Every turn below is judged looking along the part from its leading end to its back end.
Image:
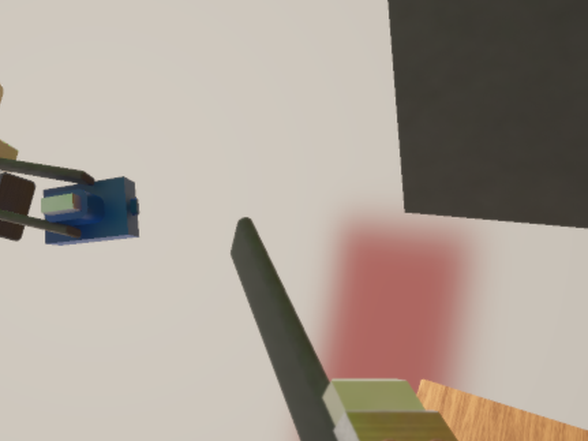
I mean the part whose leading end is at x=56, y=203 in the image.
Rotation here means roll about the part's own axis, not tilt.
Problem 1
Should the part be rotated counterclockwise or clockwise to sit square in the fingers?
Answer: Clockwise
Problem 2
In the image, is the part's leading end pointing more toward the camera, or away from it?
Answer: Toward
